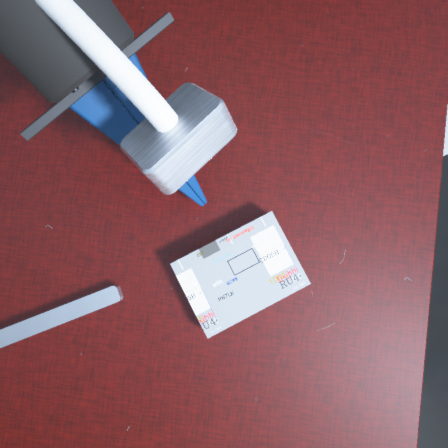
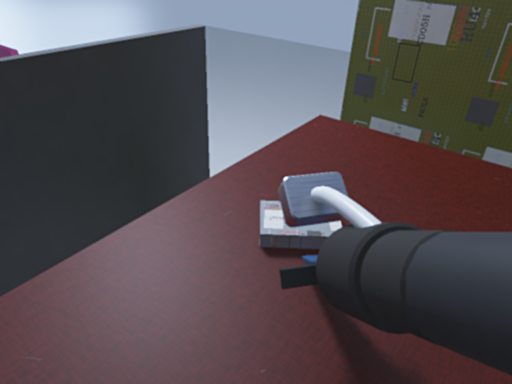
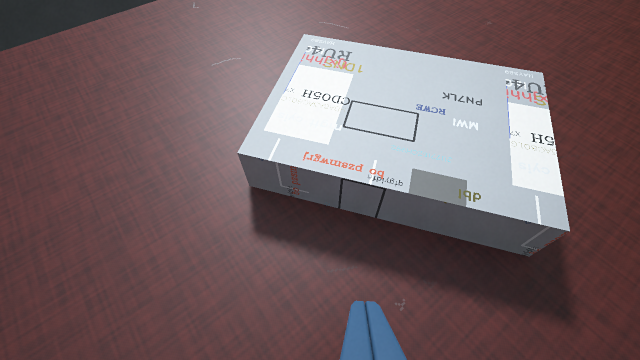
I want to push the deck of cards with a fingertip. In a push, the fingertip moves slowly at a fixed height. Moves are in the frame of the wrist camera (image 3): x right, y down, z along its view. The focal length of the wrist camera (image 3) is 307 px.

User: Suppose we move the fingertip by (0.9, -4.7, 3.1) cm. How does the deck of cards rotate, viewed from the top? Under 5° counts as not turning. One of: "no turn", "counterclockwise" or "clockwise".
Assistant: clockwise

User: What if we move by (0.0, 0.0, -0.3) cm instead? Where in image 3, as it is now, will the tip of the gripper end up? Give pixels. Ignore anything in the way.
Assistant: (366, 312)

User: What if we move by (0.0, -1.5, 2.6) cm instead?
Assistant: (353, 230)
